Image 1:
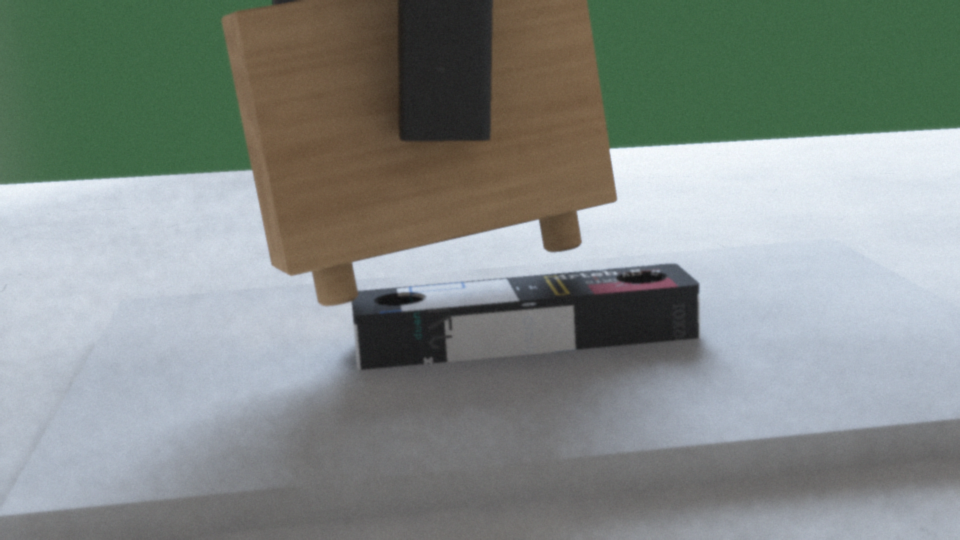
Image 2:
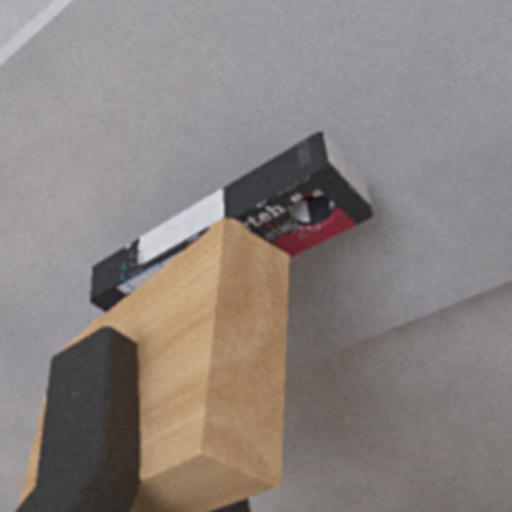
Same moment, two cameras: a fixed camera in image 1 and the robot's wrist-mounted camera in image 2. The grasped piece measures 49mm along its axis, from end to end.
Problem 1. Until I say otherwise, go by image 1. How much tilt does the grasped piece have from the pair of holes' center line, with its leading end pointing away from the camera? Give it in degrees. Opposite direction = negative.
-3

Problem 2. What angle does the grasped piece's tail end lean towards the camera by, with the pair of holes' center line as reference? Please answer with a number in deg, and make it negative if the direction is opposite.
-3

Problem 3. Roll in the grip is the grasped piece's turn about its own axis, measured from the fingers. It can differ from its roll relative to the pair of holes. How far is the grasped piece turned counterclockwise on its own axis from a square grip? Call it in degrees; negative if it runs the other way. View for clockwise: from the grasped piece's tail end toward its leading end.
14

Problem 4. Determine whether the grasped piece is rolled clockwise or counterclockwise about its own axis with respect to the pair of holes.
Counterclockwise

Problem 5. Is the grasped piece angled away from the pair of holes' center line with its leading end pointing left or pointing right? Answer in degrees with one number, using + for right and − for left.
6

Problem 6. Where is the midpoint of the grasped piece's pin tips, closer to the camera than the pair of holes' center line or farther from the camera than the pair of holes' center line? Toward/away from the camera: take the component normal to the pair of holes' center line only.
Farther

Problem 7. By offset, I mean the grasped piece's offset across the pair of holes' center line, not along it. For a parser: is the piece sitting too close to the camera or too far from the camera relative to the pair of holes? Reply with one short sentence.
It is too far from the camera.
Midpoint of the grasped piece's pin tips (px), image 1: (454, 274)
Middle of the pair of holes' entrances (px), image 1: (521, 288)
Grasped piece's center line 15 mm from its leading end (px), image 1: (438, 188)
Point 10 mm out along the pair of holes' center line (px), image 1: (518, 230)
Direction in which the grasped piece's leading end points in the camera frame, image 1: [0.17, 0.97, 0.18]
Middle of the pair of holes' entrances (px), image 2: (219, 261)
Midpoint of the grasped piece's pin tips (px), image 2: (161, 281)
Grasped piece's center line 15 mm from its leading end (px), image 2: (151, 343)
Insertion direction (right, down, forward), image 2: [0.05, -0.80, 0.60]
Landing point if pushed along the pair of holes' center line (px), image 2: (161, 273)
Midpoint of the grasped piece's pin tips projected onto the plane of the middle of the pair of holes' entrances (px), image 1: (455, 286)

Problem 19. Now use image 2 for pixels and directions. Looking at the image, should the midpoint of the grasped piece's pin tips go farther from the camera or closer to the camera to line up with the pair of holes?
Closer

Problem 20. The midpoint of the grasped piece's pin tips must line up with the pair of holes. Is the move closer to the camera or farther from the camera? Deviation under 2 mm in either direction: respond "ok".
Closer
